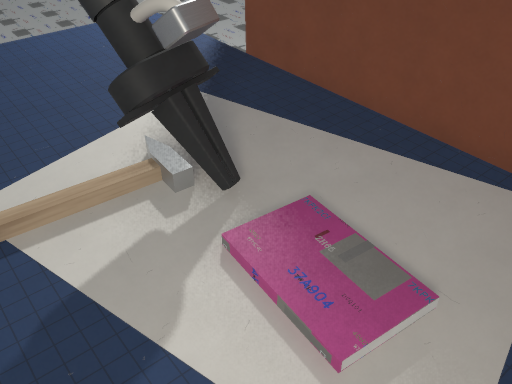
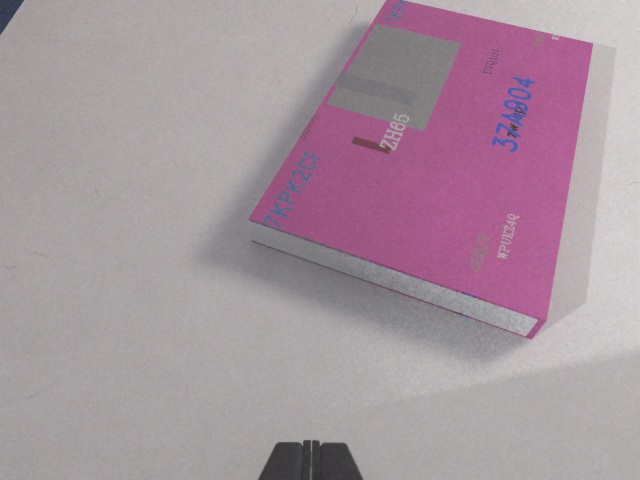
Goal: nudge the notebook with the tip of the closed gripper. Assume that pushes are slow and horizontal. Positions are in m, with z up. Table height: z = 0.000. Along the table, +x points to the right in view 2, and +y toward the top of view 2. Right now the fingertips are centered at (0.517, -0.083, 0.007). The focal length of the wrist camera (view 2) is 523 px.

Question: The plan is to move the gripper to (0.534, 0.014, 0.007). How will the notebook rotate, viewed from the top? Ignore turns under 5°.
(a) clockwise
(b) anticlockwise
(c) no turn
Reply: a

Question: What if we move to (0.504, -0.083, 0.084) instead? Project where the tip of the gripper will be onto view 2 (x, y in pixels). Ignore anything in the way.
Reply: (219, 332)

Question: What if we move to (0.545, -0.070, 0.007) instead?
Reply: (415, 415)
